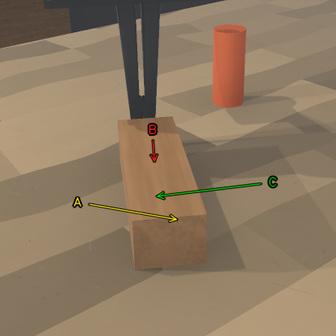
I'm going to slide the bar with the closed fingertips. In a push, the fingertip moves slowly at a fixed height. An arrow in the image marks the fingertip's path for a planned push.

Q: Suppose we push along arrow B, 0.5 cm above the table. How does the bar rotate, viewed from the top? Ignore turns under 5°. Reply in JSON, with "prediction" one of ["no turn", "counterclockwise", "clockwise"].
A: {"prediction": "no turn"}
